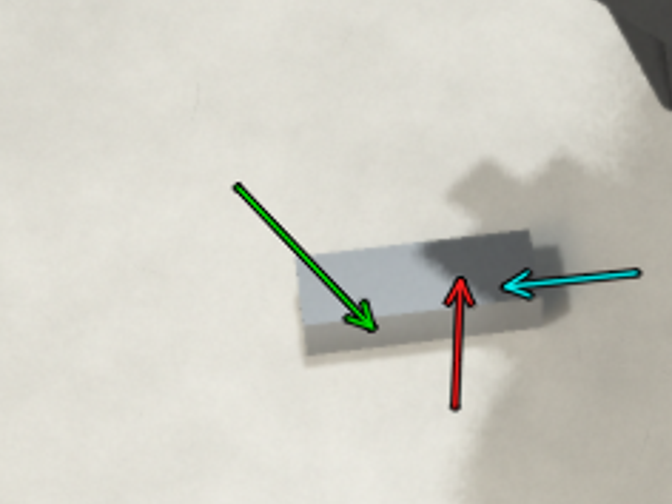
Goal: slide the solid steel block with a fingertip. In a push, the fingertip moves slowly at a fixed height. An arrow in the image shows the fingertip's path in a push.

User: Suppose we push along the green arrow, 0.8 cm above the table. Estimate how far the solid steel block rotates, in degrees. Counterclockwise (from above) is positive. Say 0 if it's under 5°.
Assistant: 37
